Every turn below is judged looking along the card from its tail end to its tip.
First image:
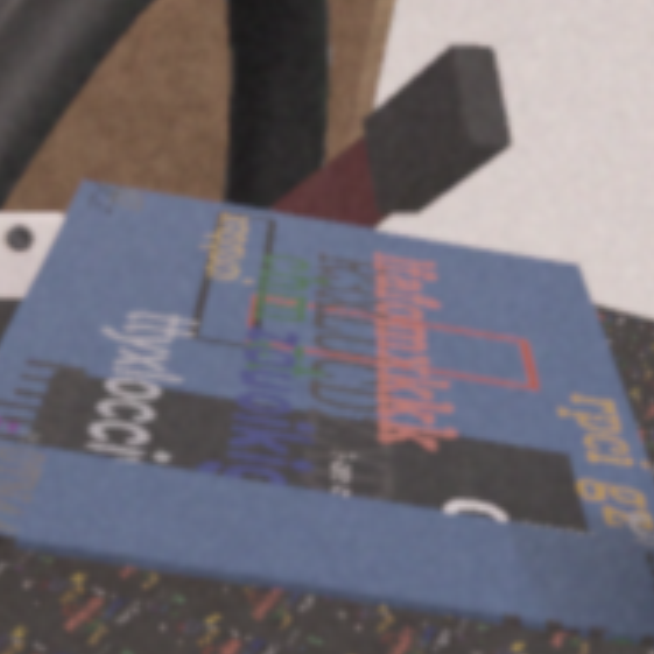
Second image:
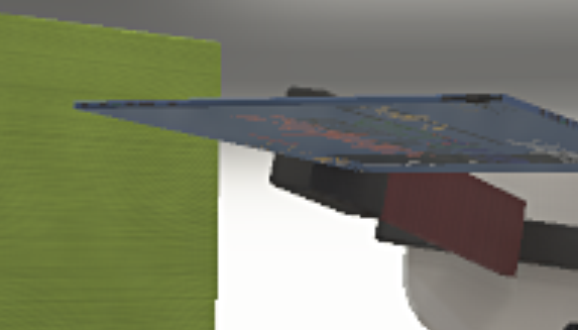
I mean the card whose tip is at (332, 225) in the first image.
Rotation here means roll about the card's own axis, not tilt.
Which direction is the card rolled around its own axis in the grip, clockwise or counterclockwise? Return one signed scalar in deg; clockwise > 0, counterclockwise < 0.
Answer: 6
